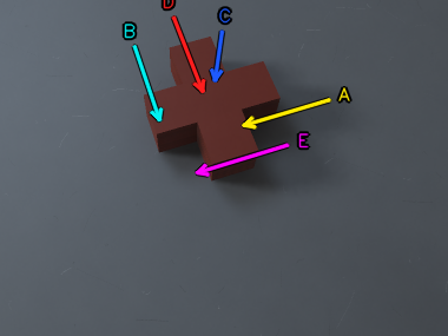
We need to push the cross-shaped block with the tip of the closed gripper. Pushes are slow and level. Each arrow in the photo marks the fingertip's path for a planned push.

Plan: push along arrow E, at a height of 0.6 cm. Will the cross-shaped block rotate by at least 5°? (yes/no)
yes

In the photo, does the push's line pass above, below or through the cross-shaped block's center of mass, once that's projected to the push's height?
Below it

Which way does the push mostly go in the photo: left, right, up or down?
left
